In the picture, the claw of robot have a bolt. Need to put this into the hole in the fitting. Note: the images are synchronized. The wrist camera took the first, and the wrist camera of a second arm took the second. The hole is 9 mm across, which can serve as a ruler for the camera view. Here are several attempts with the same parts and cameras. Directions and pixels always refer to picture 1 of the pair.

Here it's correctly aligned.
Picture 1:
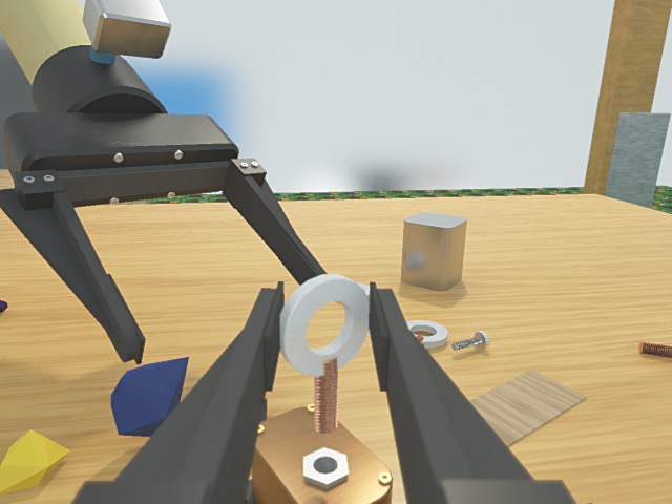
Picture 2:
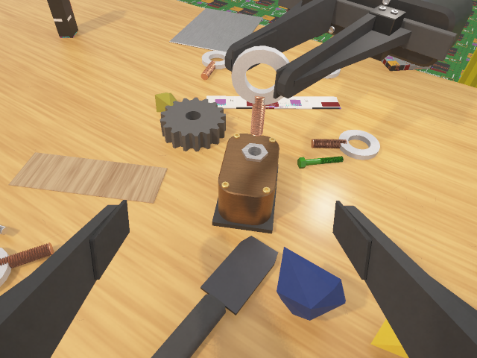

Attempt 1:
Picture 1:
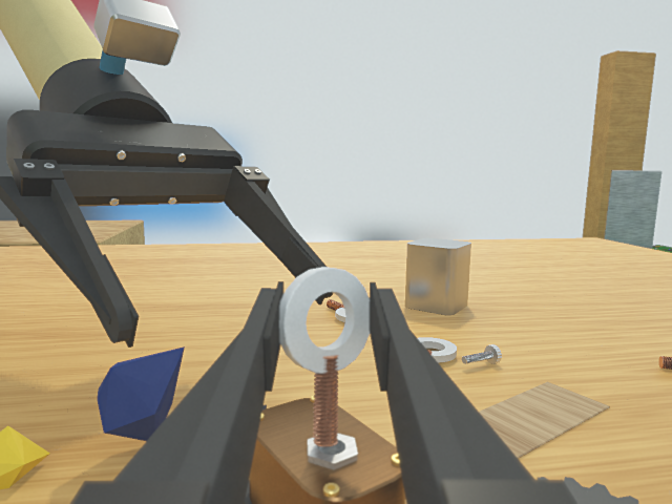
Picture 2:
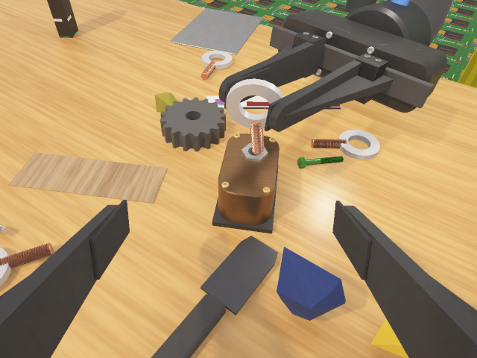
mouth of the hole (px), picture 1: (332, 446)
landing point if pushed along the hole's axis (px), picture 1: (325, 447)
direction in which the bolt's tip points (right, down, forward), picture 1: [-0.01, 1.00, 0.00]

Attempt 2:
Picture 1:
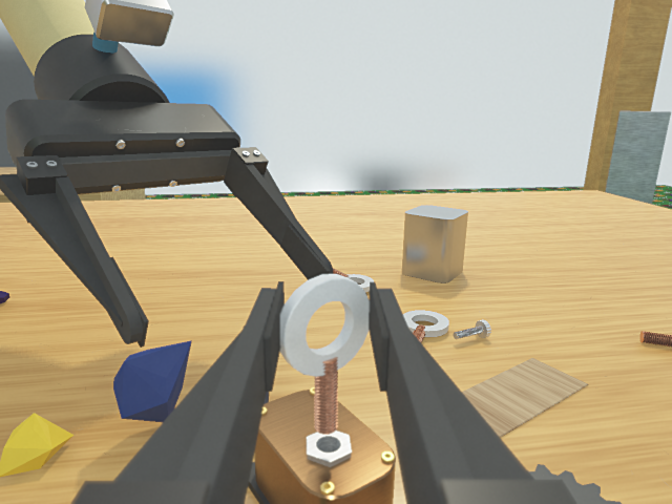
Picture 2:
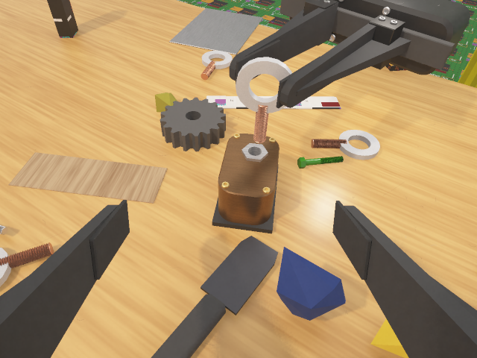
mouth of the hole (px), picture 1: (328, 444)
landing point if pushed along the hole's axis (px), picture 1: (325, 449)
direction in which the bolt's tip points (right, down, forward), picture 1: [-0.01, 0.95, 0.30]

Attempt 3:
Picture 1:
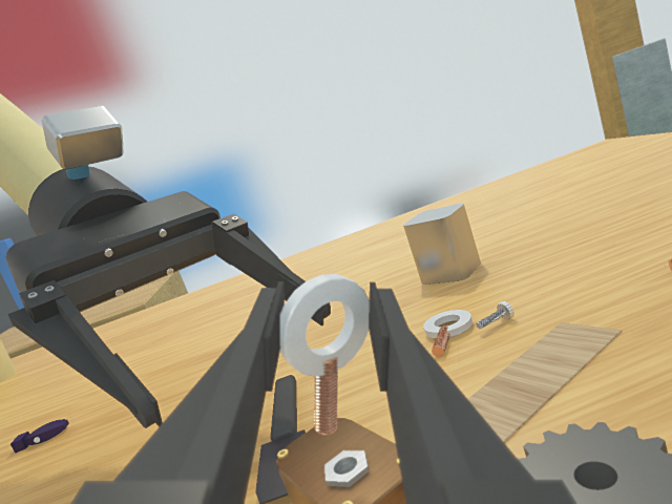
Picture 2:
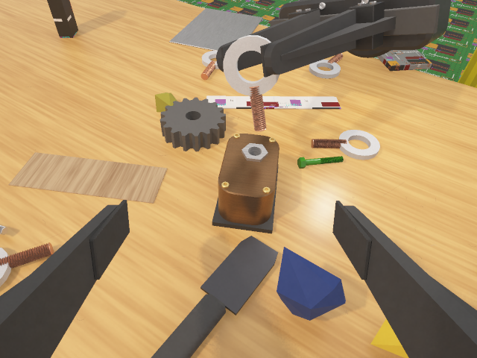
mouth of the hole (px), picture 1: (345, 465)
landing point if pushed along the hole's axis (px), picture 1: (342, 470)
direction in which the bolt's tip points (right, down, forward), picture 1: [-0.01, 0.95, 0.30]
